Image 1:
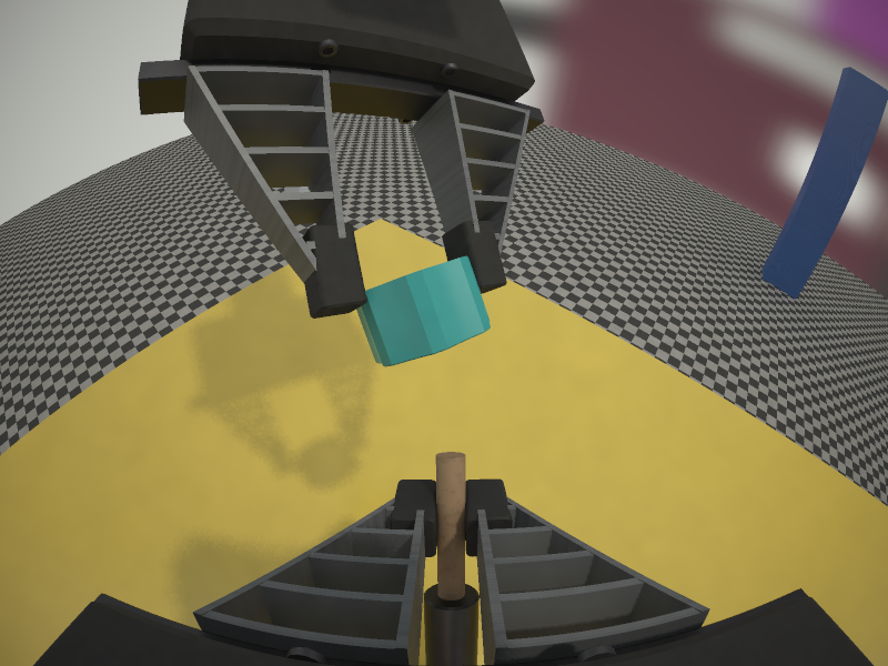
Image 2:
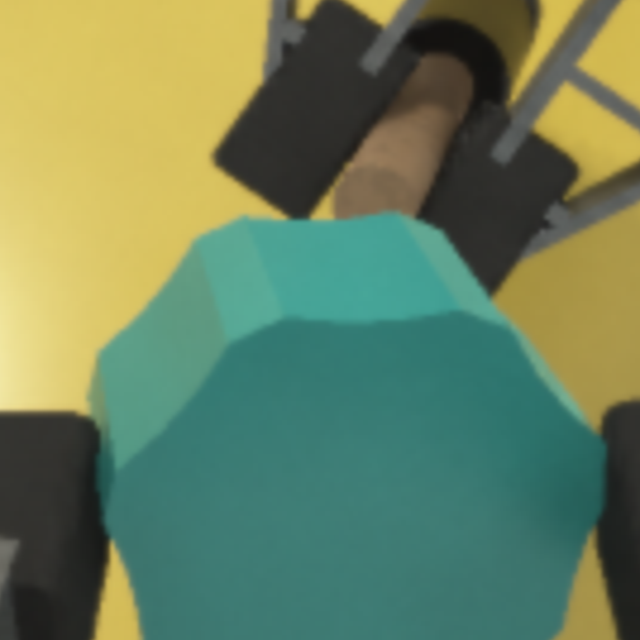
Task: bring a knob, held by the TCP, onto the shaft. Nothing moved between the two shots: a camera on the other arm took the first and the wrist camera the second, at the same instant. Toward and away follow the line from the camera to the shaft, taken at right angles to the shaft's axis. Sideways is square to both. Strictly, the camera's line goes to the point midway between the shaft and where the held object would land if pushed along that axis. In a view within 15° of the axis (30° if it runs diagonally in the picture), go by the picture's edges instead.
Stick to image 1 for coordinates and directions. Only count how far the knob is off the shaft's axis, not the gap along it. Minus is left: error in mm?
-3 mm
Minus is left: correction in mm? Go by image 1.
3 mm
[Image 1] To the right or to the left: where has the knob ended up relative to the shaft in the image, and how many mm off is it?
To the left, 3 mm
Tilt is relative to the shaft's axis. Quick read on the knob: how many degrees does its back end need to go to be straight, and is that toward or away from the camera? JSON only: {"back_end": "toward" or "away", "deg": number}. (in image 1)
{"back_end": "away", "deg": 11}
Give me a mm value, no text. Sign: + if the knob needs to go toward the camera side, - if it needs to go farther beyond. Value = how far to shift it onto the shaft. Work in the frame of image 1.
4
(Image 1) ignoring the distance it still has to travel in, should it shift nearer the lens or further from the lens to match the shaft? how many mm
nearer the lens, 4 mm
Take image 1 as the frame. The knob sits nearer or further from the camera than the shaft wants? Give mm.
Further, 4 mm.
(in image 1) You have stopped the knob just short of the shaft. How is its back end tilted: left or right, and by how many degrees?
Left, 19°
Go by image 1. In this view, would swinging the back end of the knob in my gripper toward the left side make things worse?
Yes
